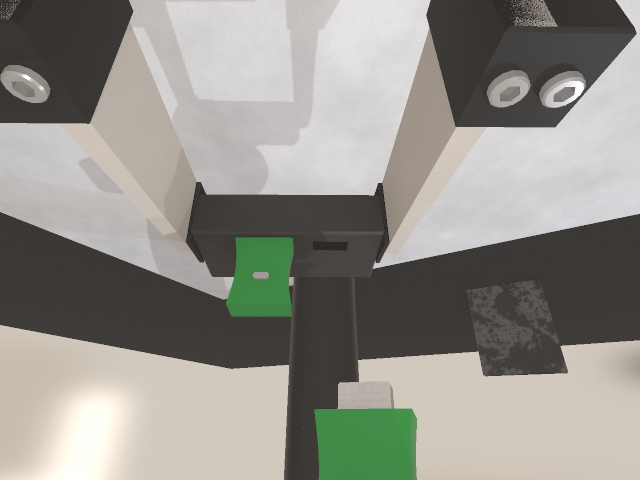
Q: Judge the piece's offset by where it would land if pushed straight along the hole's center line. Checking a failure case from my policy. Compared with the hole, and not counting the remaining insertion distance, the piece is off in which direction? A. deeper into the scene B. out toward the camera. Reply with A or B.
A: B
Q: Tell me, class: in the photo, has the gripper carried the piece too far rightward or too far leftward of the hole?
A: It has carried it too far rightward.
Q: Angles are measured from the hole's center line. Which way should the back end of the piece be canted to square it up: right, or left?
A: It should be canted right.
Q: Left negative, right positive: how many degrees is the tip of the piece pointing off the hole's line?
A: 4°
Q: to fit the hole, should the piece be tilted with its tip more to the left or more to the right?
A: left
